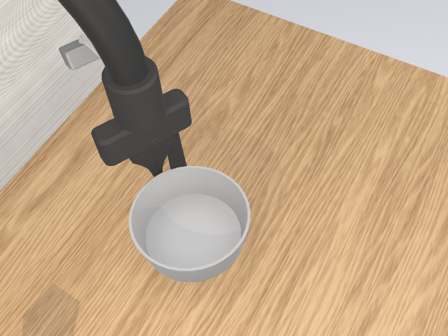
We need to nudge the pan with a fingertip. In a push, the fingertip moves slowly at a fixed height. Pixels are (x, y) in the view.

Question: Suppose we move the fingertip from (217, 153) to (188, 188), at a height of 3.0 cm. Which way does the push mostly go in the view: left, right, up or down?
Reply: down

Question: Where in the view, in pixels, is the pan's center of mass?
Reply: (191, 224)

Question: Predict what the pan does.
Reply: It slides, and turns counterclockwise by about 15° (seen from above).
